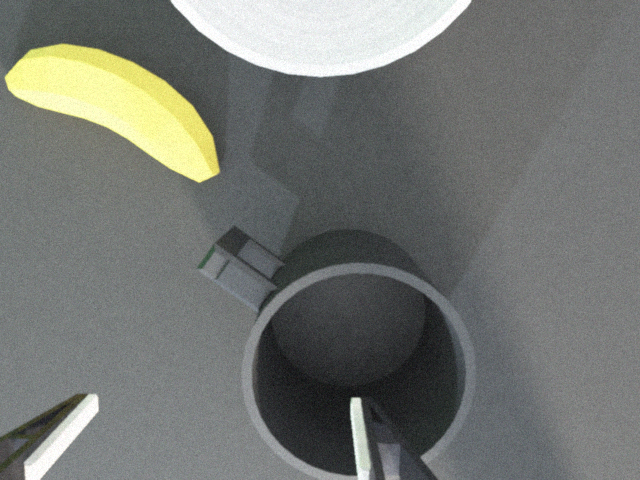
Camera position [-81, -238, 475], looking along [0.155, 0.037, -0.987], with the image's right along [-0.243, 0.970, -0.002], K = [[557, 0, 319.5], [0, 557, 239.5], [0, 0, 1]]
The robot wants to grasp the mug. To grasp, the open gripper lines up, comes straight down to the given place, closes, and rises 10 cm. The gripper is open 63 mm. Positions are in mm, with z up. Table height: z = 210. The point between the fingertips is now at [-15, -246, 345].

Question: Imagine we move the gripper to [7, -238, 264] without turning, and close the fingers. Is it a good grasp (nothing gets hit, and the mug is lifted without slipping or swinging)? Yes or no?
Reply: Yes
